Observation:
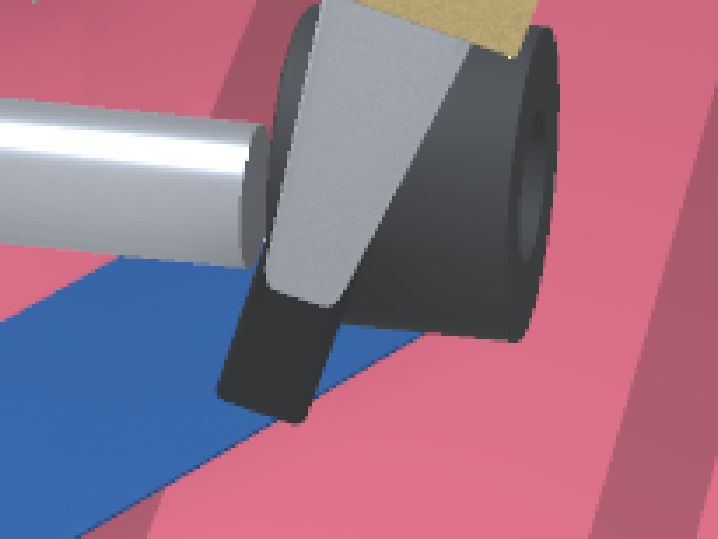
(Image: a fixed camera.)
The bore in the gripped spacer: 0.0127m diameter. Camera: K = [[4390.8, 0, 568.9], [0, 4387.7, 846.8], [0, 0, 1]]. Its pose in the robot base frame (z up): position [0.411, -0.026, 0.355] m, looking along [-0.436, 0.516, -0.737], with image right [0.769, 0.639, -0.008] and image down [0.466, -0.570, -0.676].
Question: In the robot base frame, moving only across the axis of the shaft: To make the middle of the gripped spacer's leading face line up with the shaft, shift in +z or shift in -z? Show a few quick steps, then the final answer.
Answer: Move down in the image ≈ 3.1 mm, along [0.32, -0.55, -0.77]
Move away from the camera ≈ -6.9 mm, along [-0.39, 0.67, -0.64]
z: 3.1 × -0.77 + -6.9 × -0.64 = 2.0 mm
=> +z

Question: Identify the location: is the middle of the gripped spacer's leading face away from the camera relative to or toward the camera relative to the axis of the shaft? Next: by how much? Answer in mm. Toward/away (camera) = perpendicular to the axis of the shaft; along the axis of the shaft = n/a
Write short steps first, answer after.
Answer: Leading end at x=299, y=161, shaft at x=255, y=196
Gap along the axis ≈ 2.0 mm
Pushed straight on, it lands at x=276, y=159
Its miss has a component of 17.0 px away from the camera
Scale that way ≈ 2.47 px/mm
Offset = 17.0 / 2.47 = 6.9 mm
=> Away, 6.9 mm

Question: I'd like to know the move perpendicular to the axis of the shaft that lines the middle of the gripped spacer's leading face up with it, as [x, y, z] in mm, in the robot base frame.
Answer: [3.7, -6.3, 2.0]

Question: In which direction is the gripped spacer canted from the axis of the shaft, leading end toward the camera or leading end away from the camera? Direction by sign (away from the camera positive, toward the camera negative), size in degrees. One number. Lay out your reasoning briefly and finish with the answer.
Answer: Leading end at x=299, y=161
10 mm back along its center line: x=418, y=173
If it were straight, that would be at x=418, y=173
The difference has a component of 0.0 px away from the camera
At about 2.05 px/mm, that's 0.0 / 2.05 = 0.0 mm
Its back end leans asin(0.0 / 10) = 0° that way
=> 0

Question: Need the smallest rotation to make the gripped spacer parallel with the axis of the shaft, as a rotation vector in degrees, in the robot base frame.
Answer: [0, 0, 0]
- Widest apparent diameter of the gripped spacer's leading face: 315 px
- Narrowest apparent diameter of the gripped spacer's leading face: 61 px
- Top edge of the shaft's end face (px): x=262, y=123
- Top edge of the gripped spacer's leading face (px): x=313, y=3
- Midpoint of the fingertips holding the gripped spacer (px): x=312, y=243
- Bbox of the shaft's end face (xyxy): [239, 123, 271, 269]
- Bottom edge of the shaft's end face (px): x=249, y=269
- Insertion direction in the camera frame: [-0.99, -0.12, 0.12]
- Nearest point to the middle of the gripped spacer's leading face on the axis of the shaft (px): x=279, y=198
